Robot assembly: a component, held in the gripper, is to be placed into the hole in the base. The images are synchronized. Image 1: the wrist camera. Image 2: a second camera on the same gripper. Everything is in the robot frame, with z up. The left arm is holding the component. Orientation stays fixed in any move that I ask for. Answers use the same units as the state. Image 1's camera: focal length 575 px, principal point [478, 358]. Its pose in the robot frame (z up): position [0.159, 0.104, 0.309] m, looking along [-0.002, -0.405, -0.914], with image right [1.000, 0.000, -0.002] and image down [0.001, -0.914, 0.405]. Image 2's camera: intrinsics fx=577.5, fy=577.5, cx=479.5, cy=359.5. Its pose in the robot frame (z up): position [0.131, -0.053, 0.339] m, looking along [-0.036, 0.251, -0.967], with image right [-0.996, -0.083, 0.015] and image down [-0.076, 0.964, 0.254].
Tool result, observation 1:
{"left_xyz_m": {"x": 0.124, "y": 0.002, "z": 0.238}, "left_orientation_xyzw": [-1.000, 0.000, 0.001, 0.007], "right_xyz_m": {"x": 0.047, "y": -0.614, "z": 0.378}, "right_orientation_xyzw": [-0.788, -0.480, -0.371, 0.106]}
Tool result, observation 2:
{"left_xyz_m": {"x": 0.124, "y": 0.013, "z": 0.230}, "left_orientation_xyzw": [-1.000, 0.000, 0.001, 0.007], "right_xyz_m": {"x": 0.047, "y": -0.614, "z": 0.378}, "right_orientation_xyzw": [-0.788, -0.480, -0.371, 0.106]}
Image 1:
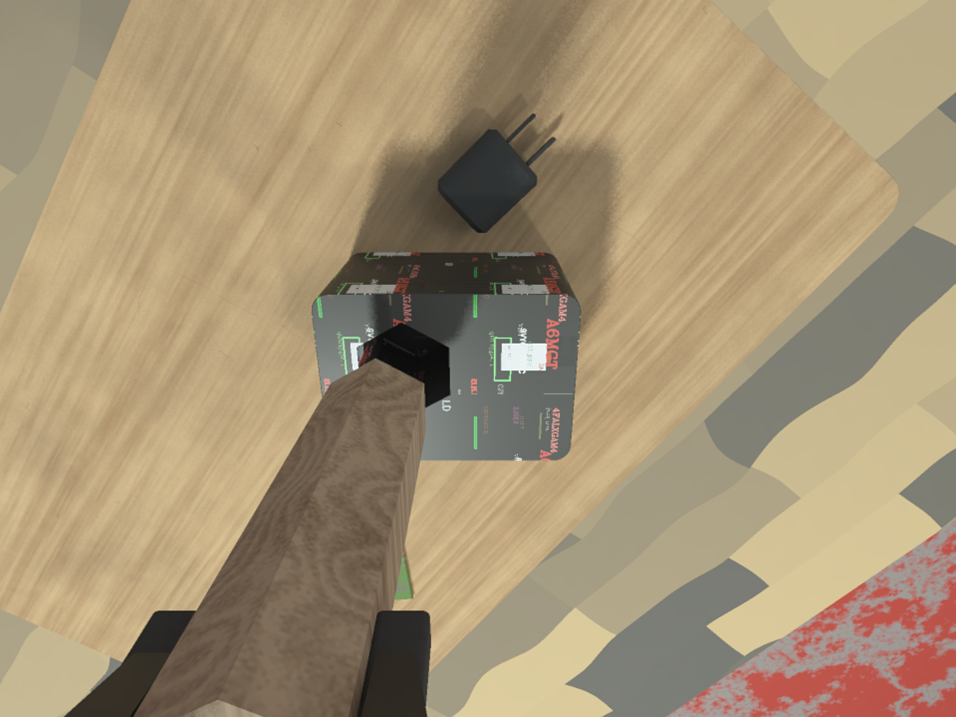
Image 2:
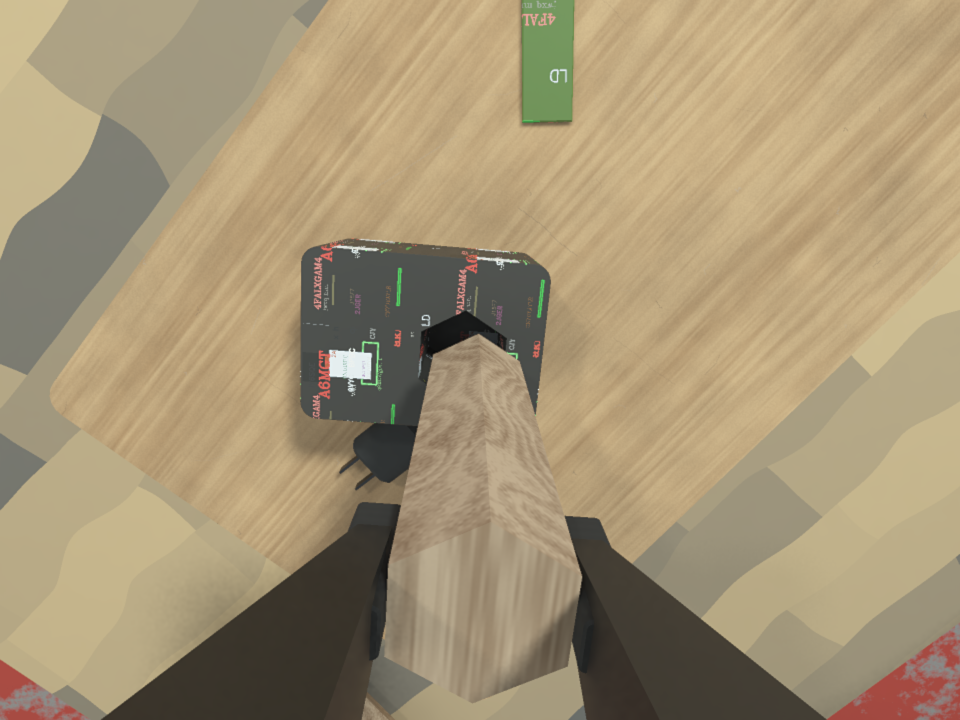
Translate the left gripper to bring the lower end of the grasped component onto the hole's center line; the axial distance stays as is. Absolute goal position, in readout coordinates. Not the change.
{"x": 0.129, "y": 0.012, "z": 0.230}
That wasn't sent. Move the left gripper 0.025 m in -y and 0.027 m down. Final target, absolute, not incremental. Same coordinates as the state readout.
{"x": 0.124, "y": -0.012, "z": 0.203}
